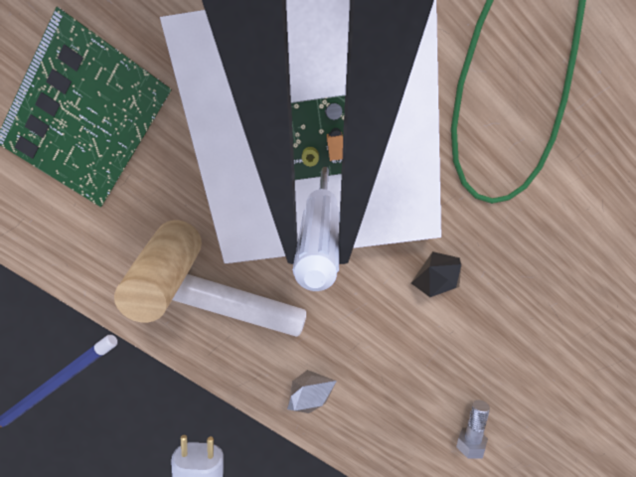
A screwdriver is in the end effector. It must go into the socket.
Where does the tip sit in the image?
(325, 169)

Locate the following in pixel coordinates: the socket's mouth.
(310, 158)

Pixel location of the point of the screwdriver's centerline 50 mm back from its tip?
(321, 213)

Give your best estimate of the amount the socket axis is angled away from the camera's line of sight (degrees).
15.8°

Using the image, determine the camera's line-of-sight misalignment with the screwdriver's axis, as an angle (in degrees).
18.7°

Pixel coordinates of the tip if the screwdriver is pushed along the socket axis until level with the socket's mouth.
(324, 164)

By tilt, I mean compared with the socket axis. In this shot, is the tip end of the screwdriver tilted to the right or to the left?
It's tilted to the right.

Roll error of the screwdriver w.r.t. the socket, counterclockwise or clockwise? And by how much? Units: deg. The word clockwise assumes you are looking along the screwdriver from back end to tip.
Hard to tell from this view: probably between 36.0° clockwise and 3.0° clockwise. I'd look again from closer, or from another side.

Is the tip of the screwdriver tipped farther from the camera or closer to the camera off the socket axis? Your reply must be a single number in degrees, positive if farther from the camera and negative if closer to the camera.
-1.4

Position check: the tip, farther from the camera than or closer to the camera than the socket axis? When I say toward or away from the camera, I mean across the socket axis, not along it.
farther

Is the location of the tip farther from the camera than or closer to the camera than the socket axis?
farther
